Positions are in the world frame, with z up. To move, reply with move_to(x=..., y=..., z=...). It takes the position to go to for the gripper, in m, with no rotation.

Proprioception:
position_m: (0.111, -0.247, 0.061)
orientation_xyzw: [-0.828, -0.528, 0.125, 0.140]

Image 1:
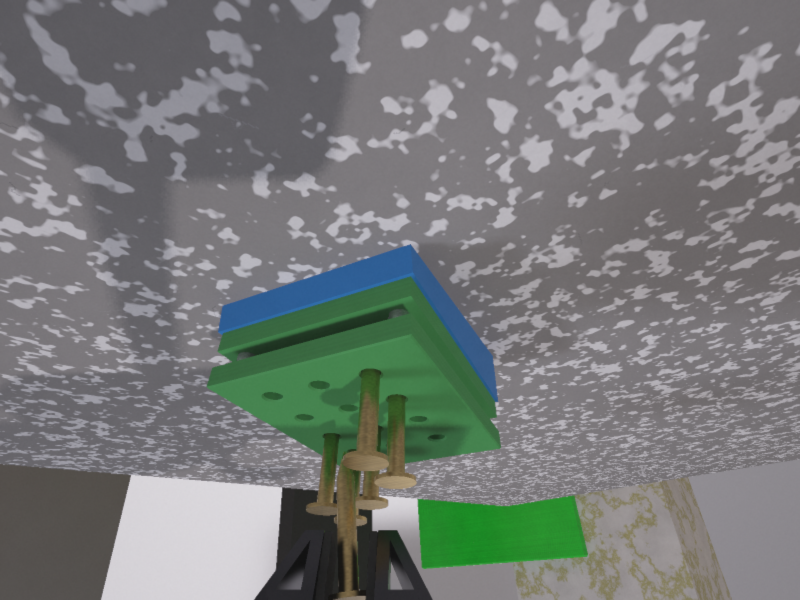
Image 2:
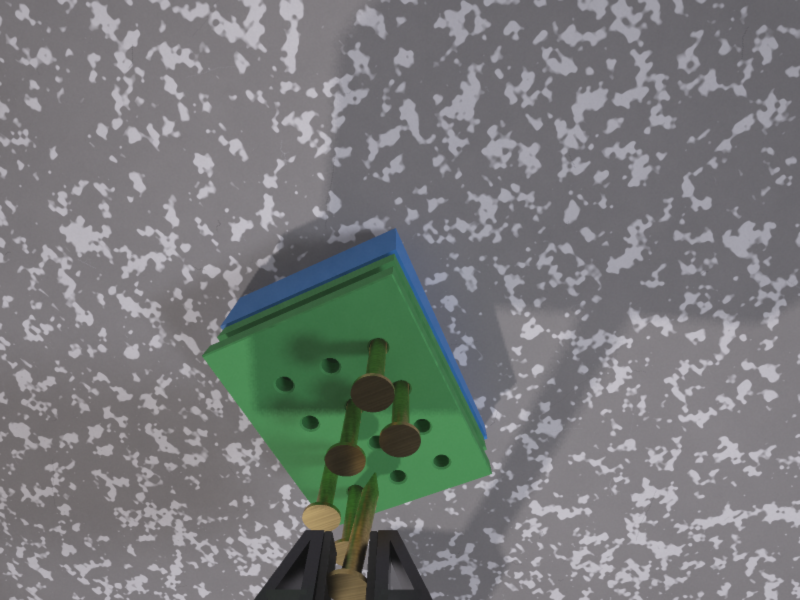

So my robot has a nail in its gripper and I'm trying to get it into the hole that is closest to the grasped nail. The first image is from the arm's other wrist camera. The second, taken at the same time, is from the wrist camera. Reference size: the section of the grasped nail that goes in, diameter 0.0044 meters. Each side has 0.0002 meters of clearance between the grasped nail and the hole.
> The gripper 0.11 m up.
move_to(x=0.111, y=-0.247, z=0.171)
